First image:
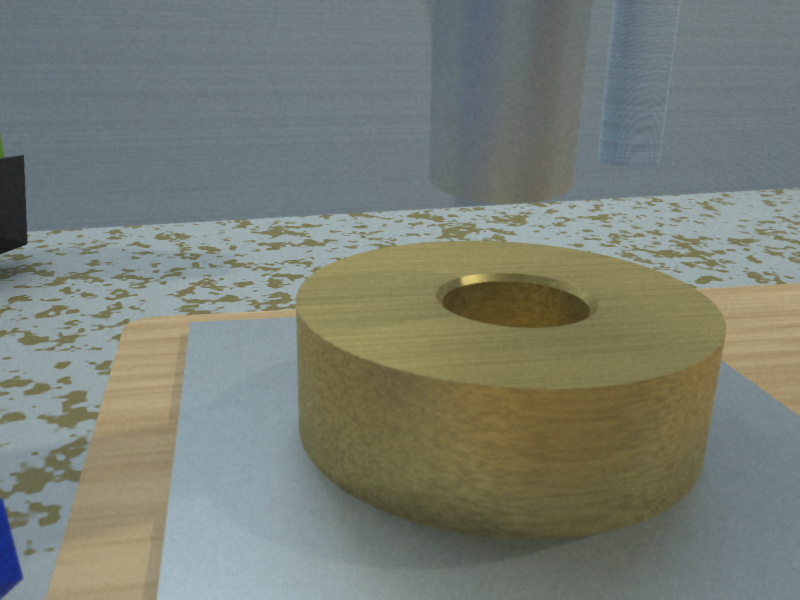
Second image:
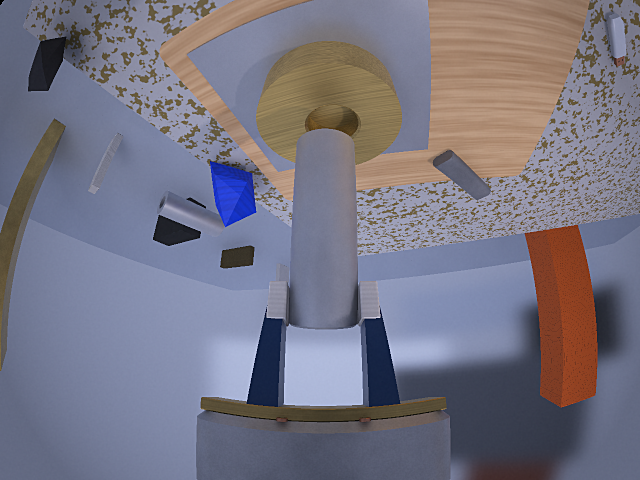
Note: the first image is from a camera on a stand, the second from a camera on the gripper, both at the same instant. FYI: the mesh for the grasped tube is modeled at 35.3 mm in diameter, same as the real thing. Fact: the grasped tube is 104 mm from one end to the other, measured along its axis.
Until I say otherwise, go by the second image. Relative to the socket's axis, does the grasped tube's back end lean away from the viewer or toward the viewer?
Away
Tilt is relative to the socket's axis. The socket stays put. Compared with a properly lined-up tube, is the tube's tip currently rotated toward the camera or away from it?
The tip is rotated 8° toward the camera.
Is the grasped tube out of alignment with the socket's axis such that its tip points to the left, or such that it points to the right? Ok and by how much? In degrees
Right, 1°
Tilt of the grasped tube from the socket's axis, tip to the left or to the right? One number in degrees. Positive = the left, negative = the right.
-1
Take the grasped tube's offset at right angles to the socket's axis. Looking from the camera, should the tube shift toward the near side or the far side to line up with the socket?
Far side
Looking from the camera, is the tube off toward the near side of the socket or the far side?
Near side
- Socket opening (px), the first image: [515, 297]
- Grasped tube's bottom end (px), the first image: [500, 177]
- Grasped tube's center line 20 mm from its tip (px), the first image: [505, 96]
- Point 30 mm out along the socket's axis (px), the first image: [525, 177]
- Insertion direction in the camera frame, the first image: [-0.02, 0.94, 0.35]
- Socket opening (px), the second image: [333, 125]
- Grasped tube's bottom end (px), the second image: [325, 145]
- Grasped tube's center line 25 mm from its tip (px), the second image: [325, 181]
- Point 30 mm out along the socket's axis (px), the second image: [333, 157]
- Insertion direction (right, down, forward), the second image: [0.01, -0.94, 0.34]
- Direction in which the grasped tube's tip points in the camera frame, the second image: [0.01, -0.98, 0.20]
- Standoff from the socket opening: 28.0 mm
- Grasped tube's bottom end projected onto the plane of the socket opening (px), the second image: [325, 116]
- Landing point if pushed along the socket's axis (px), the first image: [493, 285]
